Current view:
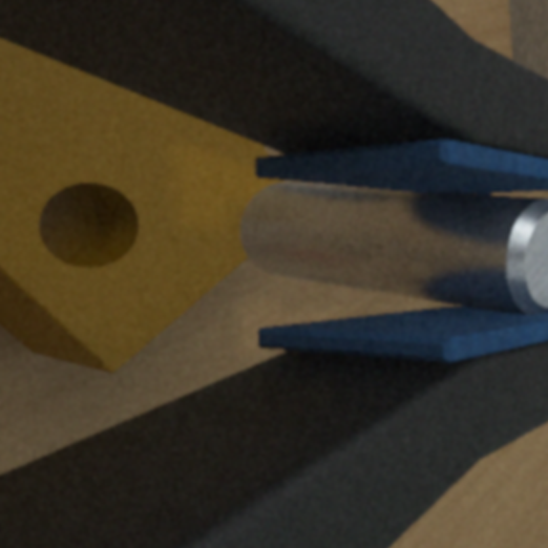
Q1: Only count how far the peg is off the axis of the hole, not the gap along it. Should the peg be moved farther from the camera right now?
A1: No
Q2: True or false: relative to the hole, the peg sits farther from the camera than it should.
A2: True
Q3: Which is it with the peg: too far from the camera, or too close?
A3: Too far from the camera, 3.0 mm.
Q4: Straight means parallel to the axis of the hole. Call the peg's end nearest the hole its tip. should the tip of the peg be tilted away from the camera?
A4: no
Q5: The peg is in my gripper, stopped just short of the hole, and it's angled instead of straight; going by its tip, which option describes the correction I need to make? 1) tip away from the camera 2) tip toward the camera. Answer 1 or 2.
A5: 2
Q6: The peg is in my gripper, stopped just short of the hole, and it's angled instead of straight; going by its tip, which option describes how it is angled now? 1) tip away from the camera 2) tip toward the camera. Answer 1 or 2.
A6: 1
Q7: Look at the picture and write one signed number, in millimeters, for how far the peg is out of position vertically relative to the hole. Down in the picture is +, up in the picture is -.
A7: -2.6 mm
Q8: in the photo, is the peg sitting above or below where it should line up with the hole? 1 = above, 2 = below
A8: 1
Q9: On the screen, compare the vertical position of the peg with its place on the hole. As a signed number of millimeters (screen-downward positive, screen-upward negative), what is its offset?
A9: -2.6 mm
